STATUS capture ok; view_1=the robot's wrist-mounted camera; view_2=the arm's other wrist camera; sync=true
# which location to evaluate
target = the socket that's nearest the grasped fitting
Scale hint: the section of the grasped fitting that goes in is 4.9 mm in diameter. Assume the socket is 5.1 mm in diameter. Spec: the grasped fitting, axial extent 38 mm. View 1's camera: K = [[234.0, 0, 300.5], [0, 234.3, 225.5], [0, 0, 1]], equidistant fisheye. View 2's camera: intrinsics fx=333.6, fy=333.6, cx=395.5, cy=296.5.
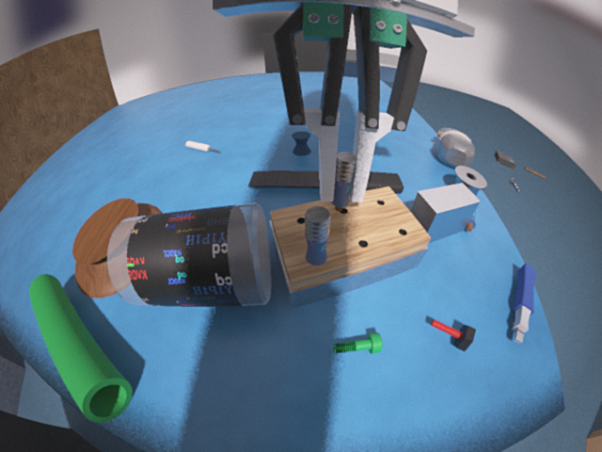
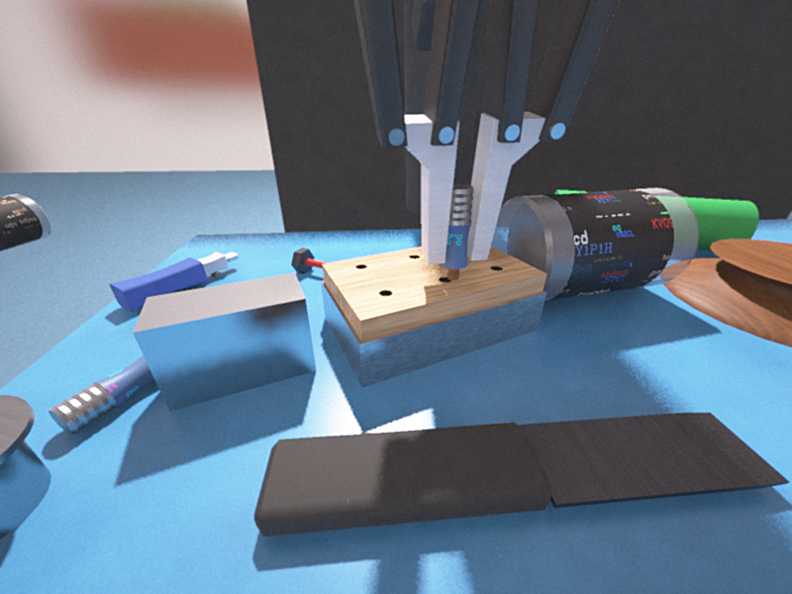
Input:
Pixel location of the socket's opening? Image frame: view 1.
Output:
[343, 210]
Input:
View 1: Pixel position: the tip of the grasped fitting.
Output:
[338, 208]
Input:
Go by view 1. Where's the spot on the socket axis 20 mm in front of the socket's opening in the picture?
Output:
[347, 185]
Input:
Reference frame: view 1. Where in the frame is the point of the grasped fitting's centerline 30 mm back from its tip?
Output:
[344, 168]
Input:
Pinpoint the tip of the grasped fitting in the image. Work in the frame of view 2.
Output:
[453, 277]
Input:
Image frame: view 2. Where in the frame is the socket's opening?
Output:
[445, 279]
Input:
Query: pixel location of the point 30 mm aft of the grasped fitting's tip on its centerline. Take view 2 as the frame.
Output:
[457, 207]
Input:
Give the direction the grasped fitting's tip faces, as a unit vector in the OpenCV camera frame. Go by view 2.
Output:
[0.03, 0.87, 0.49]
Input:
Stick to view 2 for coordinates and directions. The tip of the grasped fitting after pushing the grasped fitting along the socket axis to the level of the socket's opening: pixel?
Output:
[453, 280]
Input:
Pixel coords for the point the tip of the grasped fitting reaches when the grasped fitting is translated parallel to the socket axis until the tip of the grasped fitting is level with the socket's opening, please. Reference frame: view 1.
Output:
[338, 210]
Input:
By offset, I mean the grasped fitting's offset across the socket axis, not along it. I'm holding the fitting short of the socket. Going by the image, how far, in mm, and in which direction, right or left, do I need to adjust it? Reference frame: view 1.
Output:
3.3 mm, right
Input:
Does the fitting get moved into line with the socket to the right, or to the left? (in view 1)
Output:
right
